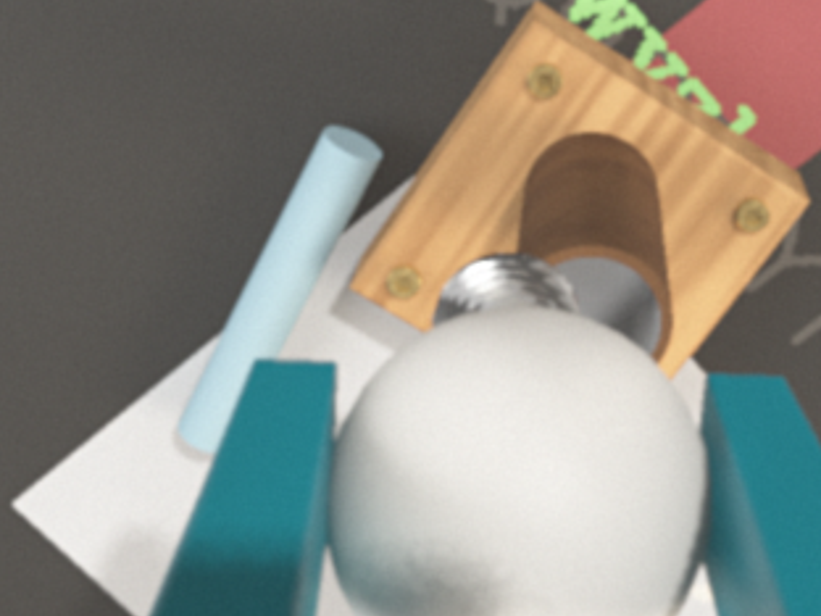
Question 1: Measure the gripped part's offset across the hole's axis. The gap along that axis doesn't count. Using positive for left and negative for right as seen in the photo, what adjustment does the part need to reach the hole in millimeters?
-8 mm
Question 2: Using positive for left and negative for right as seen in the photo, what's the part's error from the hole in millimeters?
+8 mm
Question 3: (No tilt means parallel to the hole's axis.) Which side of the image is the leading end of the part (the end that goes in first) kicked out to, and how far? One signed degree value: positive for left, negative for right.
5°
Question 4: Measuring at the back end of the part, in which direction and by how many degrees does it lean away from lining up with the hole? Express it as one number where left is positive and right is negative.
-5°
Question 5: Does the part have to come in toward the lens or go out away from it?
out
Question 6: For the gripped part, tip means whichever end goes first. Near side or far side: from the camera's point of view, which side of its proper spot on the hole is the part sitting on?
Near side
